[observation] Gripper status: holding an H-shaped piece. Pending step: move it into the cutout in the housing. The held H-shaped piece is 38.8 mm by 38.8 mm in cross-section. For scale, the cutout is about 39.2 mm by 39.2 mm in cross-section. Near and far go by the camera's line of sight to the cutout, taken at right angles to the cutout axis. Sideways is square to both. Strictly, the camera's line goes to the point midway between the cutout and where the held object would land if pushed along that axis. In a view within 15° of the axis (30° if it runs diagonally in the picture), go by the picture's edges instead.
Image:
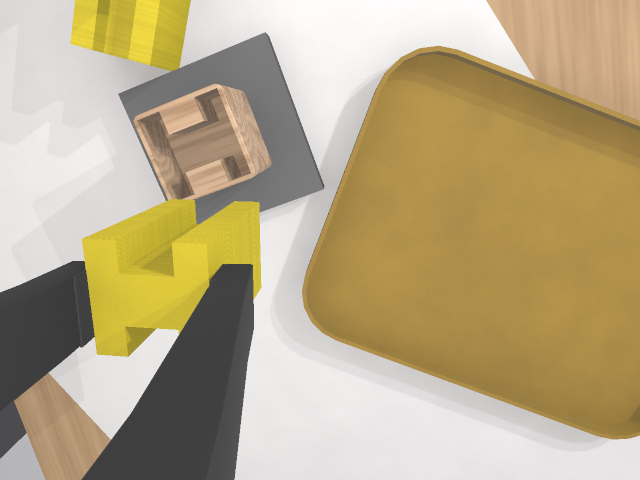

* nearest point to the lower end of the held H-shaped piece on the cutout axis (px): [184, 148]
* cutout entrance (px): [194, 147]

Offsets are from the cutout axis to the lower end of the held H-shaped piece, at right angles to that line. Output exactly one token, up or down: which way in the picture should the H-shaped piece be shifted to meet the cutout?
up

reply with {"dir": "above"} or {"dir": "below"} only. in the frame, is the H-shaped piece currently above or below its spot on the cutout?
{"dir": "below"}
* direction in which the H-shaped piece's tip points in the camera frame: [0.11, -0.27, 0.96]
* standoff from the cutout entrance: 13.7 mm
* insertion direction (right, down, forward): [0.06, -0.25, 0.97]
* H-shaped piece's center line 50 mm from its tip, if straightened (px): [176, 282]
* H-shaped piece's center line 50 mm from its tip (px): [169, 285]

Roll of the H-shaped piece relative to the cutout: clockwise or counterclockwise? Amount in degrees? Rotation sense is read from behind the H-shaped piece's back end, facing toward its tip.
clockwise, 21°

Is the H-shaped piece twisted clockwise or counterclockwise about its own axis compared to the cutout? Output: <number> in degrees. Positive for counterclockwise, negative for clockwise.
-21

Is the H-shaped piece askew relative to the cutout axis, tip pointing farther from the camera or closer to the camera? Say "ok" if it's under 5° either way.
ok

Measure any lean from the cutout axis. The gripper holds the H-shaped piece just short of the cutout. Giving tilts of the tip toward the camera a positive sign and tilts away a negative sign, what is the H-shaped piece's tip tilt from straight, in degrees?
+3°
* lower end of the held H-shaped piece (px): [216, 244]
